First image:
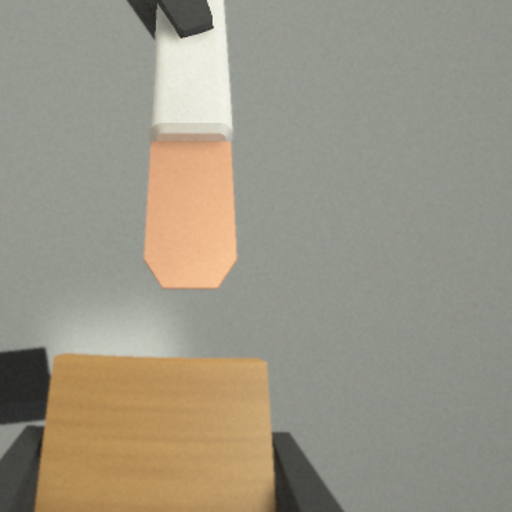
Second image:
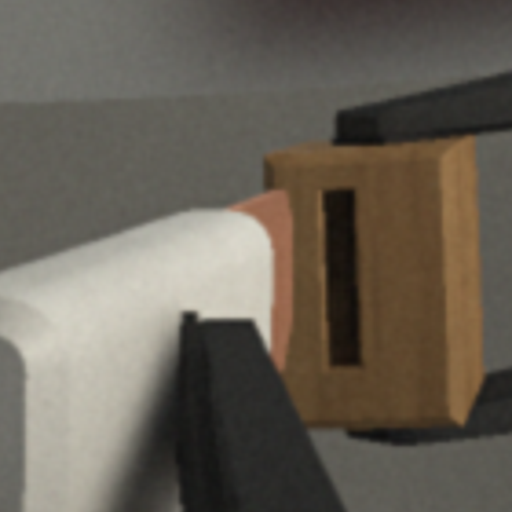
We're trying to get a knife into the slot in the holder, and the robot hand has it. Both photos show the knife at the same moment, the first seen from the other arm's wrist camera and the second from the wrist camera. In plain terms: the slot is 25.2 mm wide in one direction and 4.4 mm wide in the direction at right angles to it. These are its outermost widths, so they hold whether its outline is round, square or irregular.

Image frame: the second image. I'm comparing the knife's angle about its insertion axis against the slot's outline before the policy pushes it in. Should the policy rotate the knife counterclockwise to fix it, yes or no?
Yes.

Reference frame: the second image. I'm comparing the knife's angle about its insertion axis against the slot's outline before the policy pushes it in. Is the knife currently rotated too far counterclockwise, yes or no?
No.

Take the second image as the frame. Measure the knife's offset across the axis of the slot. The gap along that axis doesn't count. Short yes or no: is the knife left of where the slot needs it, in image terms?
Yes

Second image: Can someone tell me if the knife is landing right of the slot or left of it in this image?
It's landing left of it.

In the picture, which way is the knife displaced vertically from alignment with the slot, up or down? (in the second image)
Up

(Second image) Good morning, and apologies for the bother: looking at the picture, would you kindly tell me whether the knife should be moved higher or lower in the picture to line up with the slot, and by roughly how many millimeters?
Lower, by 4.5 mm
